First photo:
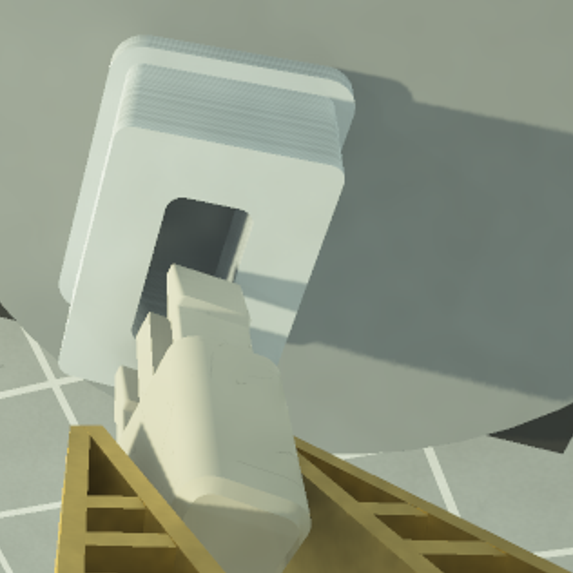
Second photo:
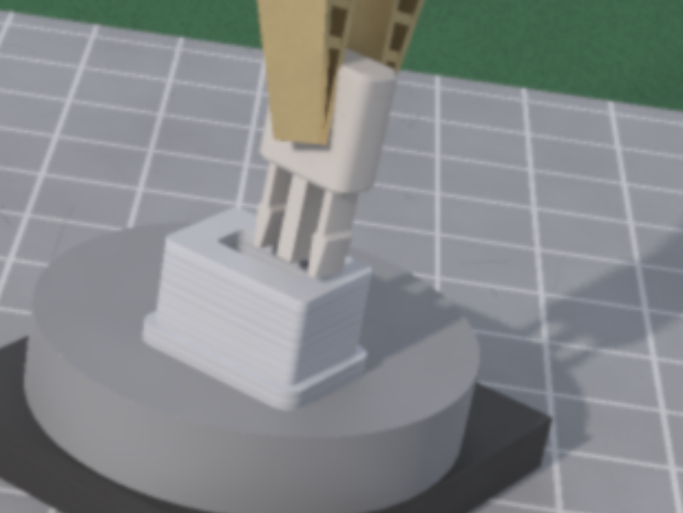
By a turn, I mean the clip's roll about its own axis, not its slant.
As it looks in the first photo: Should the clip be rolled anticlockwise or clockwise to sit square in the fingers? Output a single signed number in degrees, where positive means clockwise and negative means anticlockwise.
-11

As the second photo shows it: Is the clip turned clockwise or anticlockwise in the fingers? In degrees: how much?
11° clockwise

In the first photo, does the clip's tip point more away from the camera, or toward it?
away

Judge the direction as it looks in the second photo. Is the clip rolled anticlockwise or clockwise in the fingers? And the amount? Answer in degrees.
11° clockwise

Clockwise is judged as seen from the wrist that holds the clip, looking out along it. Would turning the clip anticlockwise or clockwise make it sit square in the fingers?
anticlockwise
